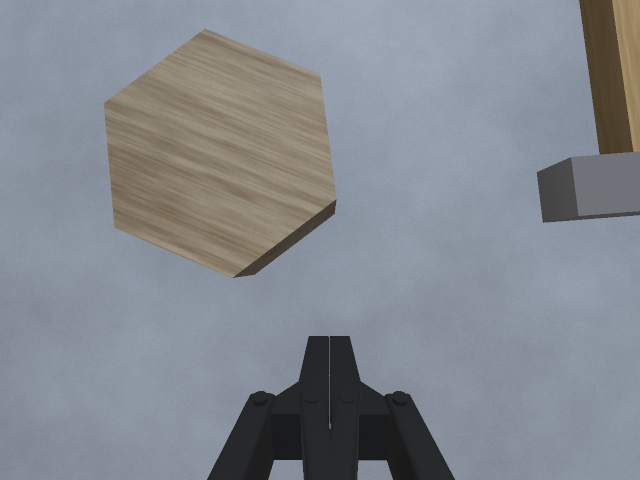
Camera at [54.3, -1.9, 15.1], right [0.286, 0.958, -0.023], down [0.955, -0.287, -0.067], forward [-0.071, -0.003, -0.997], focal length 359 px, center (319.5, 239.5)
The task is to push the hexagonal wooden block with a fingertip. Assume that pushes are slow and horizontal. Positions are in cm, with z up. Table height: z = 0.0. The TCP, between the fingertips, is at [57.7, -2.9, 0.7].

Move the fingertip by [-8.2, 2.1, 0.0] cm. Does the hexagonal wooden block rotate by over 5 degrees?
Yes

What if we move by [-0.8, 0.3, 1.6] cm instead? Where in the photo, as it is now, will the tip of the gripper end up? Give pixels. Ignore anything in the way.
[331, 342]

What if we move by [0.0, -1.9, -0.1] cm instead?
[282, 368]
